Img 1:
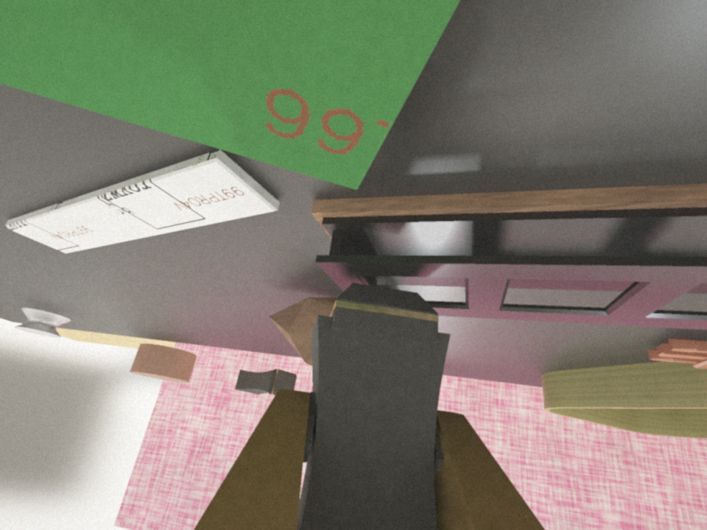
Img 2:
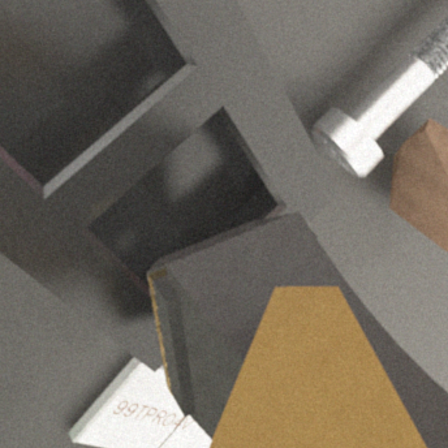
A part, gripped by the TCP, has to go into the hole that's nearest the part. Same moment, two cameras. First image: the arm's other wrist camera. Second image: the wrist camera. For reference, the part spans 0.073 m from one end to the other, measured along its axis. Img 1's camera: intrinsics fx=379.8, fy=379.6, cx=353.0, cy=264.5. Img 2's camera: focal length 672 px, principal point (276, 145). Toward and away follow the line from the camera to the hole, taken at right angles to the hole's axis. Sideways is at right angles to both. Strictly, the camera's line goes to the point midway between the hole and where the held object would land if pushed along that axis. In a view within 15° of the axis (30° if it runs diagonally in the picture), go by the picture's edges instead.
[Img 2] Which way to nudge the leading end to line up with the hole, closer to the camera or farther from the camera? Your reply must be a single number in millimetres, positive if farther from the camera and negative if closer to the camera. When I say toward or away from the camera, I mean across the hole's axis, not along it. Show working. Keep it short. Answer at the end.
Img 2: leading end at (211, 277), hole at (195, 218)
Img 1: leading end at (378, 298), hole at (416, 293)
Let g be the gap along the axis, d the offset away from img 2's camera, and s the offset to the right in img 2
s ≈ -5.4 mm
In img 2 it looks 9.5 mm out along the axis: 0.72 g + 0.7 d + 0.02 s = 9.5
In img 1 it looks -11.1 mm across the axis (right is positive): -0.98 d + 0.19 s = -11.1
Solving: g = 3.4 mm, d = 10.3 mm
Final answer: -10.3
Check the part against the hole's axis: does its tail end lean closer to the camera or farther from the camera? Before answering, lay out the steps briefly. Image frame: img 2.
If it were straight, the part would be seen about 50° from end-on
It's seen about 47° from end-on
Its tail end leans 50 - 47 = 3° closer to the camera, so its leading end points farther from the camera
Final answer: Closer
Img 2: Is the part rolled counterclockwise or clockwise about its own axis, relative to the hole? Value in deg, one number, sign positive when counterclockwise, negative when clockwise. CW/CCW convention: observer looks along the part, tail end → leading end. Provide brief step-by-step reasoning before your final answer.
Across its leading end, its midline runs from (165, 297) to (254, 259)
Matched to the hole, that would run from (172, 311) to (249, 245)
So it's rolled about 25° clockwise
Final answer: -25
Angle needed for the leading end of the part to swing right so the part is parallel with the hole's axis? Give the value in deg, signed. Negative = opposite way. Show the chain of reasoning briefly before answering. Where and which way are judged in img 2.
Leading end at (211, 277)
10 mm back along its center line: (238, 312)
If it were straight, that would be at (242, 310)
The difference has a component of 4.4 px left
At about 6.06 px/mm, that's 4.4 / 6.06 = 0.7 mm
Its tail end leans asin(0.7 / 10) = 4° that way, so its leading end points right
Final answer: -4
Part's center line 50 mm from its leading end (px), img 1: (363, 496)
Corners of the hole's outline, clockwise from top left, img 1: (360, 276), (464, 279), (465, 308), (381, 304)
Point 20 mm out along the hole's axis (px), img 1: (412, 361)
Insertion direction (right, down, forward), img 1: [0.12, -0.93, 0.35]
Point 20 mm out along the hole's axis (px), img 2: (263, 282)
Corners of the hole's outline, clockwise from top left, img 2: (89, 231), (221, 113), (281, 207), (173, 311)
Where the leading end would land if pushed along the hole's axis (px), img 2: (201, 267)
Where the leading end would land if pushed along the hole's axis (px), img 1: (379, 287)
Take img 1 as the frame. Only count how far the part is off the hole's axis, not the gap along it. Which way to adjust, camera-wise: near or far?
Far.
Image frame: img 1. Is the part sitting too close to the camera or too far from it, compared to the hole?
Too close
